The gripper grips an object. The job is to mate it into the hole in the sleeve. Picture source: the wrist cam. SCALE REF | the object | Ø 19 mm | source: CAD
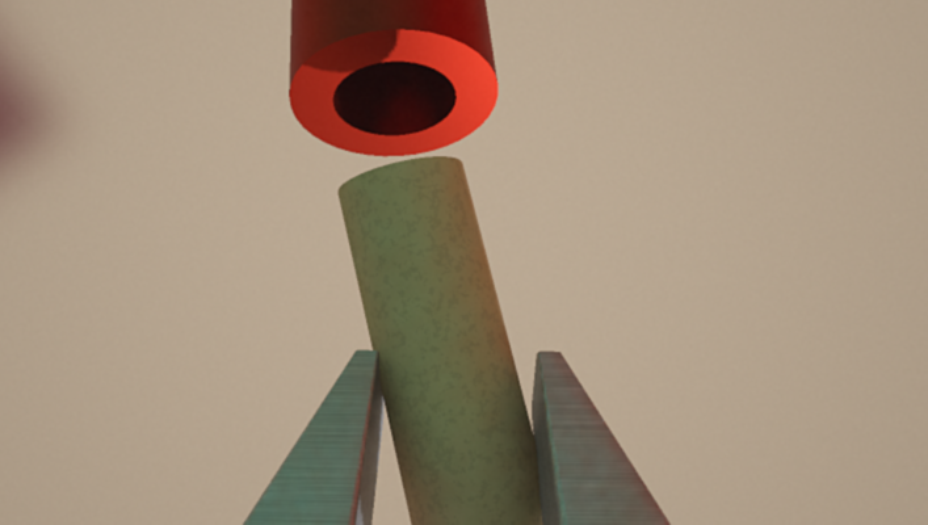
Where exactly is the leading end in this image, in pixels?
[400, 179]
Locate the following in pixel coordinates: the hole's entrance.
[395, 101]
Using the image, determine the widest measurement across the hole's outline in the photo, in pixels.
123
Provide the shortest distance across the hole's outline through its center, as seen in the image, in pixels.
74
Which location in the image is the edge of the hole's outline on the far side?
[397, 135]
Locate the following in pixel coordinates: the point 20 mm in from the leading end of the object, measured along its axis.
[432, 310]
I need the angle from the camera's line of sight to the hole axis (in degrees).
54
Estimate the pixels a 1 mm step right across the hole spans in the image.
6.1
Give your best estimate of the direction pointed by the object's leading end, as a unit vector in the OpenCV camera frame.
[-0.24, -0.95, 0.19]
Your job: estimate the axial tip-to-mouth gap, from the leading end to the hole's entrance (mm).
17.0
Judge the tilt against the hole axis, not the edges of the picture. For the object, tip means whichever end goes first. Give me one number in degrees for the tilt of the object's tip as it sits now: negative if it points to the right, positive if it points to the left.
+10°
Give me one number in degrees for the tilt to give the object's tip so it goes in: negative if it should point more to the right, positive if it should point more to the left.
-10°
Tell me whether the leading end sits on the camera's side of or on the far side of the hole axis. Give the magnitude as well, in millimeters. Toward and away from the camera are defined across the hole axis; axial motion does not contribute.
3.7 mm to the camera's side
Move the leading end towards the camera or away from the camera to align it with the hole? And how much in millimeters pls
3.7 mm away
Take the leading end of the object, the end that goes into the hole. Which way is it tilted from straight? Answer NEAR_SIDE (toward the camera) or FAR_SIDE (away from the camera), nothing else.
NEAR_SIDE
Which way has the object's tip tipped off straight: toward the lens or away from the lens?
Toward the lens, by 15°.
